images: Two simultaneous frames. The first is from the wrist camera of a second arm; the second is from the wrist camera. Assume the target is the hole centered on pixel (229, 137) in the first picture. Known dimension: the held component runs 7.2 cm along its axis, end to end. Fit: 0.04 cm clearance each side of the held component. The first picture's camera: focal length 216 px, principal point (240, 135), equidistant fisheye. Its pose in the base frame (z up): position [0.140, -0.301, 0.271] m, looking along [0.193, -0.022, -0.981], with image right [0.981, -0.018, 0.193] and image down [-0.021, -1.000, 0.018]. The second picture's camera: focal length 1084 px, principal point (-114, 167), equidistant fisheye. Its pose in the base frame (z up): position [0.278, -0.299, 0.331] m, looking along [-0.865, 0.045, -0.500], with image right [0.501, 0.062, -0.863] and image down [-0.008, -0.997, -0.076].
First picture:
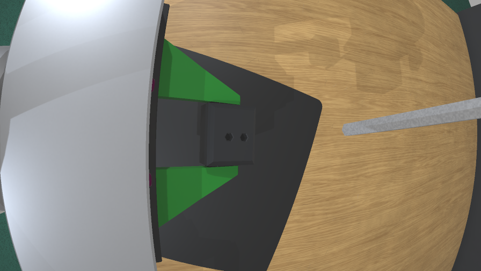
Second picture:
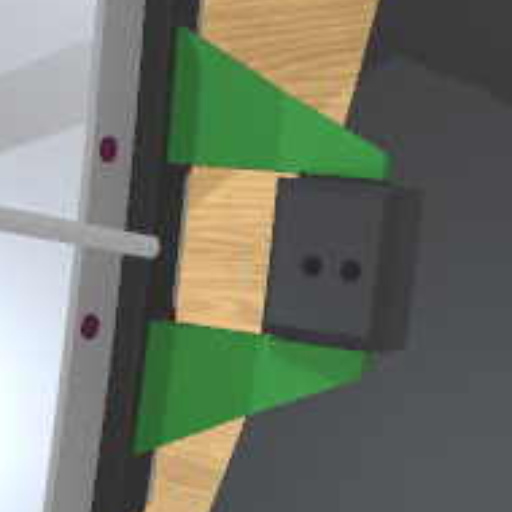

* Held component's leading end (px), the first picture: (346, 130)
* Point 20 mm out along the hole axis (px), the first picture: (249, 138)
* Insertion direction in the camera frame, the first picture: [-0.43, -0.01, 0.90]
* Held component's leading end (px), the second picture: (152, 247)
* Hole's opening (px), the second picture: (311, 266)
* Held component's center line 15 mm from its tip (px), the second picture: (73, 232)
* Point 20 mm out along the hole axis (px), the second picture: (266, 266)
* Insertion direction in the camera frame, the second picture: [0.71, 0.08, 0.70]
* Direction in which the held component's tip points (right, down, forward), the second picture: [0.81, 0.17, 0.56]
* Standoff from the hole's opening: 62.9 mm
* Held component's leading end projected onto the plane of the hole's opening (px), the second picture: (328, 252)
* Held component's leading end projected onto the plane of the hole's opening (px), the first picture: (235, 131)

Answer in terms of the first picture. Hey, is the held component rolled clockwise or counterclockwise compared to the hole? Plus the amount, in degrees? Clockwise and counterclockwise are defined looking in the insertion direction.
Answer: Can't tell exactly from this view: probably between 6° clockwise and 29° counterclockwise. I'd look again from closer, or from another side.

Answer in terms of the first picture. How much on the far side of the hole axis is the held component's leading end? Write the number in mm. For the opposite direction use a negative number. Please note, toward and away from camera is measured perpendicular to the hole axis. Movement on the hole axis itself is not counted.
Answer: +3.1

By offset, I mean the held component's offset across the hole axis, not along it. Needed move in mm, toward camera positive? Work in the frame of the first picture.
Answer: 3.1 mm

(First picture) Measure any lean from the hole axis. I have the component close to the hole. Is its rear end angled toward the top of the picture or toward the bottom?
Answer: Top

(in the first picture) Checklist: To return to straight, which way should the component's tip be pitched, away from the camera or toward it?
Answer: The tip should be pitched 10° toward the camera.

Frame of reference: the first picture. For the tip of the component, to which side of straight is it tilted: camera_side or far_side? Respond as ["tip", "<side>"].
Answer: ["tip", "far_side"]

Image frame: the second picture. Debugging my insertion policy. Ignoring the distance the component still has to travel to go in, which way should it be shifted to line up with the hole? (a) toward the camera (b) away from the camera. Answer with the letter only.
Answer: b

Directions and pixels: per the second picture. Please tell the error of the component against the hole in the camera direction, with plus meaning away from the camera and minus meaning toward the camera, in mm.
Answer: -3.3 mm
